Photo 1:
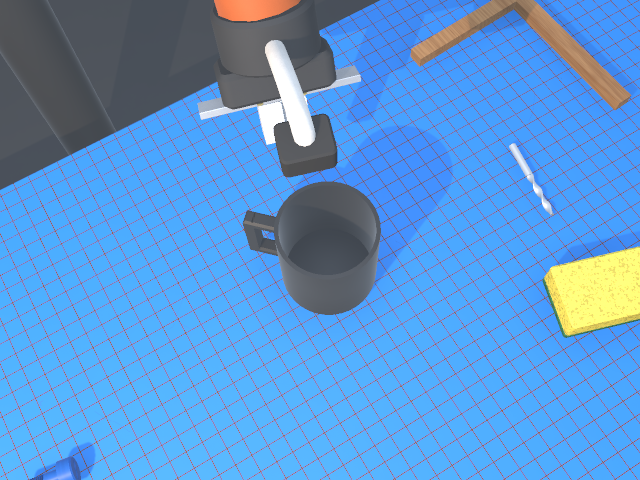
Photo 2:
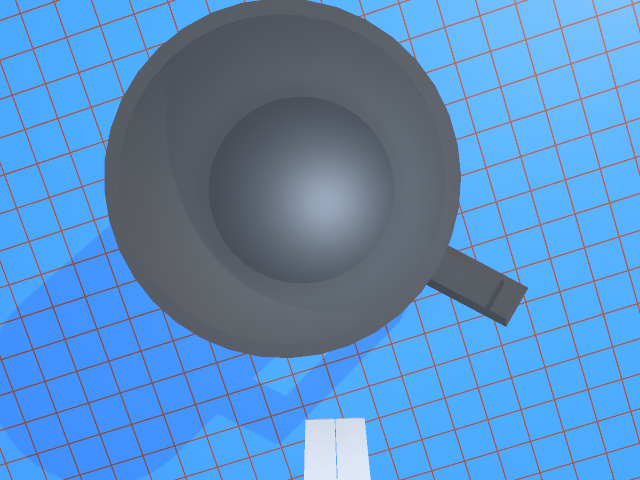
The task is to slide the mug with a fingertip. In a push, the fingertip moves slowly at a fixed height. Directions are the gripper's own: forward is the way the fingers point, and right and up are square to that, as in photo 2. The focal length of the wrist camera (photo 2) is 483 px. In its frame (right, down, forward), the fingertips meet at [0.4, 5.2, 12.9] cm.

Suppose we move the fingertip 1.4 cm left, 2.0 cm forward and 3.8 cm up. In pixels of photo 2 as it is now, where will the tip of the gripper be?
[275, 275]

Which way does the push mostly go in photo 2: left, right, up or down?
up

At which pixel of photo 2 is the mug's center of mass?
[311, 197]

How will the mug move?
It slides, and turns clockwise by about 15° (seen from above).
